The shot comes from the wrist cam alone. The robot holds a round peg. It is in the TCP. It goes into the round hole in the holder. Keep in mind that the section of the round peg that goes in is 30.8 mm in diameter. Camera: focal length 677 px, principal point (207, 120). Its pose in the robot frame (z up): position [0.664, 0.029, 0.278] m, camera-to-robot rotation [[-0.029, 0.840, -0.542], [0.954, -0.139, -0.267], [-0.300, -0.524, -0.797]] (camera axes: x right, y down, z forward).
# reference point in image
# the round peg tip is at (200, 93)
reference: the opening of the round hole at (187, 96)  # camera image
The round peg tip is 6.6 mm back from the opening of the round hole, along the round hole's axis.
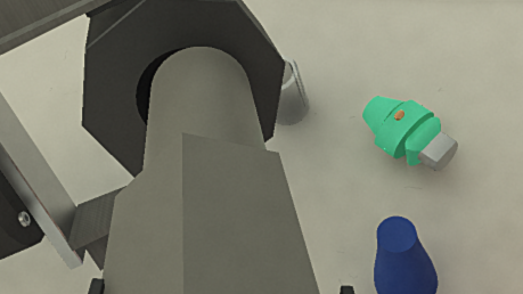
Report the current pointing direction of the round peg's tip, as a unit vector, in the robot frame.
[-0.84, -0.22, -0.49]

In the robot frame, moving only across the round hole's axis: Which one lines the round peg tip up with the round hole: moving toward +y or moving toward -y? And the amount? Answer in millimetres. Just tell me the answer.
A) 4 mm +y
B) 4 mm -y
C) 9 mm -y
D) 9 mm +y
B

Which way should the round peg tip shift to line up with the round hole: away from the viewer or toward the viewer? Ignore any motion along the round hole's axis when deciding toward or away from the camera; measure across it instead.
away

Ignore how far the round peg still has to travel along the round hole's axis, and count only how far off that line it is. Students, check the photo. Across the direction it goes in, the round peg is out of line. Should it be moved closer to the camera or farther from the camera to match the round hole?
Farther

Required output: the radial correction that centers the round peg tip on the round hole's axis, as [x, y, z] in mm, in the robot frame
[2.3, -4.2, -1.6]

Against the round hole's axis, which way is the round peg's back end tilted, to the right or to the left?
left

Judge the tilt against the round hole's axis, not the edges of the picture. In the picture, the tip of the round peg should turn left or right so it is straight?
left

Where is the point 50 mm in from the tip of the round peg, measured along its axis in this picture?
(206, 172)

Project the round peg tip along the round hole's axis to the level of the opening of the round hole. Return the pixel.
(198, 86)

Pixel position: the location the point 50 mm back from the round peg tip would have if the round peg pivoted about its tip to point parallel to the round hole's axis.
(220, 171)
